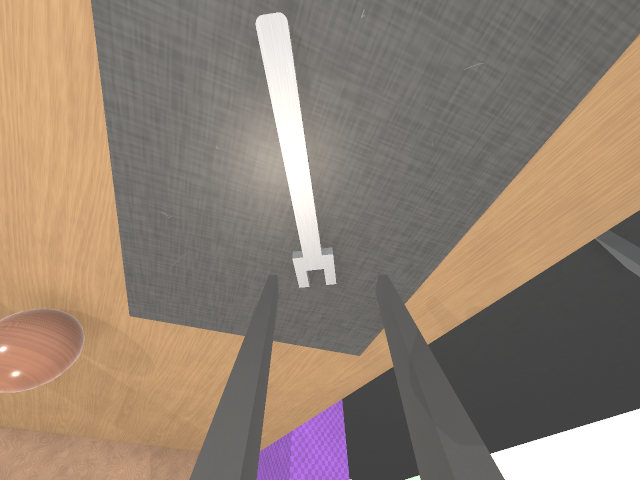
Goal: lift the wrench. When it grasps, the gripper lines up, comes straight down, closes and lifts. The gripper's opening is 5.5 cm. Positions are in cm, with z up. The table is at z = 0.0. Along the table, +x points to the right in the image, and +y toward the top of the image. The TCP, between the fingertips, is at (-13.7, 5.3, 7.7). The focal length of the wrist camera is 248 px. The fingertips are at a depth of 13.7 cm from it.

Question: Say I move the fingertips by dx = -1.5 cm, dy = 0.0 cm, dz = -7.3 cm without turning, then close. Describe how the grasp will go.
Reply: It's held firmly, and lifts cleanly.

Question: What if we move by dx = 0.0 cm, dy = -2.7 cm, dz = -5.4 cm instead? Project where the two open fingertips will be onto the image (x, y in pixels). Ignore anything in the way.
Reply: (288, 257) and (357, 257)

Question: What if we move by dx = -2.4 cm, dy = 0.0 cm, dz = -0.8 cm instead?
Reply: (236, 272) and (332, 272)

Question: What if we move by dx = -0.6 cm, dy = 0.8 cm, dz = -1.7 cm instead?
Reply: (269, 251) and (362, 251)

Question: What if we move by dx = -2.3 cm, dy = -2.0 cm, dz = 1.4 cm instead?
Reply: (237, 327) and (336, 326)
